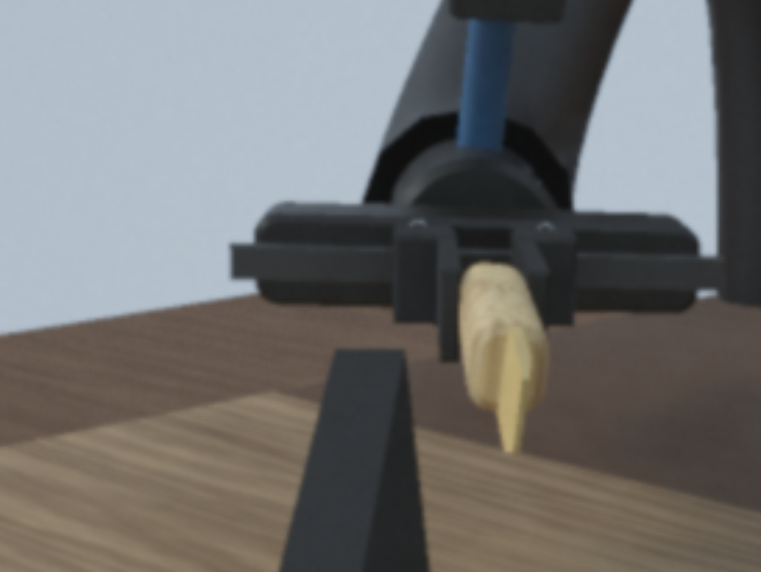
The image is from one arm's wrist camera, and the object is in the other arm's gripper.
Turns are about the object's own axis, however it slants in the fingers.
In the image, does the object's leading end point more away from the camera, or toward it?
toward
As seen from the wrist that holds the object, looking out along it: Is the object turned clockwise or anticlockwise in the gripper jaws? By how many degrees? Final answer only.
5.9° anticlockwise
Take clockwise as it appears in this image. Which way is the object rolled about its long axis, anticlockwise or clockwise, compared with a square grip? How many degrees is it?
5.9° clockwise
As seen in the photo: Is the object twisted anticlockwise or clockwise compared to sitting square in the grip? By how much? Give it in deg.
5.9° clockwise
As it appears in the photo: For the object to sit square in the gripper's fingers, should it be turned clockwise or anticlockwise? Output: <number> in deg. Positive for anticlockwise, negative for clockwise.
5.9
